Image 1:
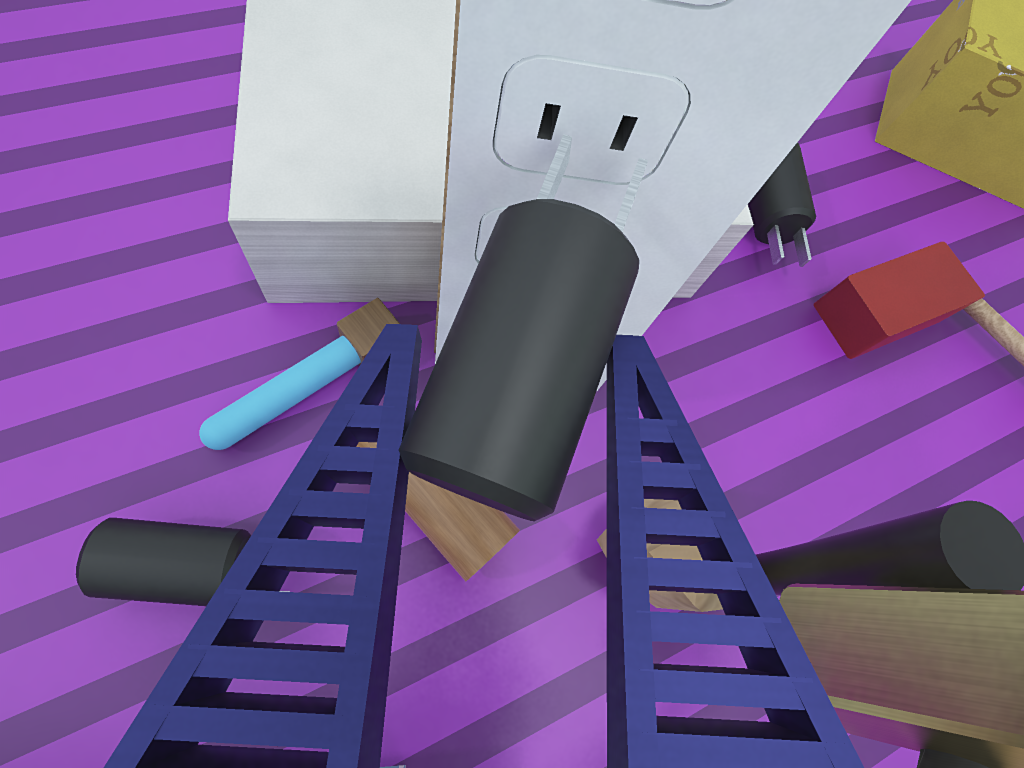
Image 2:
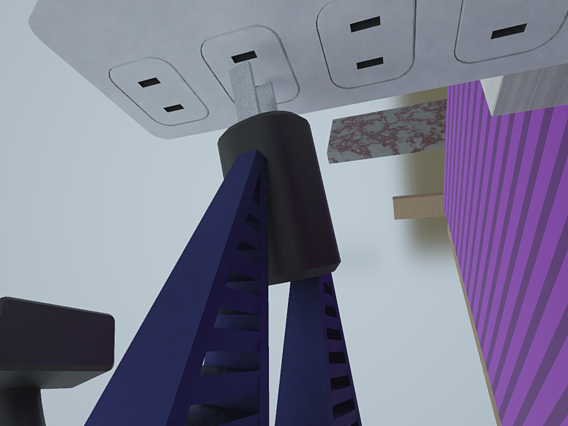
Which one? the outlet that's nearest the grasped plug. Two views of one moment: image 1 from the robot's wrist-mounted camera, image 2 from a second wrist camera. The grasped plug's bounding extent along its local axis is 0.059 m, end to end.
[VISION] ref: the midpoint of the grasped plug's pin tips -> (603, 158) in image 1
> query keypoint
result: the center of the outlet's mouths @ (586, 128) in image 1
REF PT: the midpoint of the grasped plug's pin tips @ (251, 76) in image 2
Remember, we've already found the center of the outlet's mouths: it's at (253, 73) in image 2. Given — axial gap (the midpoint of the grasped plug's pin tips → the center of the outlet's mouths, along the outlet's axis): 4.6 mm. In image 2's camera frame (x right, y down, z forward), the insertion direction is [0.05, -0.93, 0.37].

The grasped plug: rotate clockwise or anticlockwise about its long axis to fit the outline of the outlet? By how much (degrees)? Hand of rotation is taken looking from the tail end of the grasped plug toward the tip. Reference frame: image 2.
clockwise, 8°
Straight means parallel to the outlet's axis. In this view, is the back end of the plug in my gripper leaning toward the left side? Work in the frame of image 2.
No
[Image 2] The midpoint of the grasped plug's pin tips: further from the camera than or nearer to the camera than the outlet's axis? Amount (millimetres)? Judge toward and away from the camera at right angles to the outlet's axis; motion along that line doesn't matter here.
nearer, 3.5 mm
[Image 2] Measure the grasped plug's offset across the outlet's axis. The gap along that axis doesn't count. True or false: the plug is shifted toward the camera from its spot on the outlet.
True
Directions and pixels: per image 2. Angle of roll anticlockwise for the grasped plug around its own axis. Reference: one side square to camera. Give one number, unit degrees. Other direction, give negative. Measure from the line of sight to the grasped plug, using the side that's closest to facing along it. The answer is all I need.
25
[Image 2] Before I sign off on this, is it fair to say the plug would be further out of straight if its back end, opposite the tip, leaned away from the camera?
Yes
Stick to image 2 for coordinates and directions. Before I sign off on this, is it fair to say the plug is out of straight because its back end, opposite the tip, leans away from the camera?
Yes
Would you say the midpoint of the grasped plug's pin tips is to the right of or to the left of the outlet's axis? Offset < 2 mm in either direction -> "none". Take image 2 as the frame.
none
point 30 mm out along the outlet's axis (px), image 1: (586, 284)
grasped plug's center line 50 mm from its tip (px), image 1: (494, 438)
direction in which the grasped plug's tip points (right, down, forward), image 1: [0.36, -0.90, 0.23]
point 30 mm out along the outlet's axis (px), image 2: (244, 158)
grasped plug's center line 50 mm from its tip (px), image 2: (286, 245)
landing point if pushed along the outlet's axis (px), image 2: (252, 64)
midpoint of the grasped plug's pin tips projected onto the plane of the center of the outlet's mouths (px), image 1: (602, 137)
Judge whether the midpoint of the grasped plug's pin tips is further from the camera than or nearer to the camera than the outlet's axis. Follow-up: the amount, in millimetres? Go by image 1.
further, 2.2 mm
